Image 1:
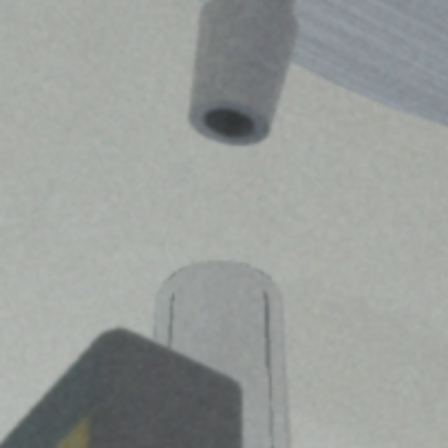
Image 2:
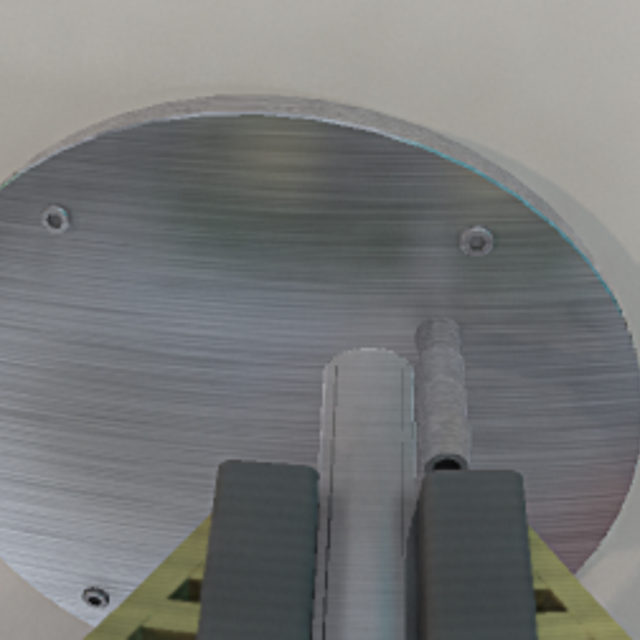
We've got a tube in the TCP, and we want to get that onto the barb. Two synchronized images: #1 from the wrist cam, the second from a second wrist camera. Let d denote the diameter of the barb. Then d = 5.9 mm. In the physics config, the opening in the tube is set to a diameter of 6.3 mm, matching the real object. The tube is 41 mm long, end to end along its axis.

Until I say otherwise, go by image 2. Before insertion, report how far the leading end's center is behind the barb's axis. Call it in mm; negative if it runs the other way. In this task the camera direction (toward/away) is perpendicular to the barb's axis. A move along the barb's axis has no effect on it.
-15.2
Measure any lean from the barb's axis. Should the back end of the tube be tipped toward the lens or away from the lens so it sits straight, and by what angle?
Toward the lens, 22°
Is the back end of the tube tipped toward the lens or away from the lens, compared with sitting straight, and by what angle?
Away from the lens, 22°
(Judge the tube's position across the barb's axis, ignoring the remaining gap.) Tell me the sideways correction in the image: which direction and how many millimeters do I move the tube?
Right, 7.6 mm
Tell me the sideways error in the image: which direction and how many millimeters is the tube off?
Left, 7.6 mm
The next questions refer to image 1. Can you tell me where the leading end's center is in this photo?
(219,304)
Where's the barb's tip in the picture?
(229,123)
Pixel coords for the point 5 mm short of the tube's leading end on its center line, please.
(218,365)
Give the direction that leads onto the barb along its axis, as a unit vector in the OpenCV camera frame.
[0.17, -0.78, 0.61]
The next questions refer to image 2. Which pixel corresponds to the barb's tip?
(446,469)
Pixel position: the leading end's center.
(368,371)
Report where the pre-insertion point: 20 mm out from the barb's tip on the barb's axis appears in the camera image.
(453,597)
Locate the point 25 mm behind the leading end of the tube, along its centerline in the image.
(364,602)
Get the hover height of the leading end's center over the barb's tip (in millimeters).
3.1 mm
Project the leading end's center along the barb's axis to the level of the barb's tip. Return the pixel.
(369,355)
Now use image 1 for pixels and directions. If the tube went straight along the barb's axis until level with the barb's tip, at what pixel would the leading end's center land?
(228,260)
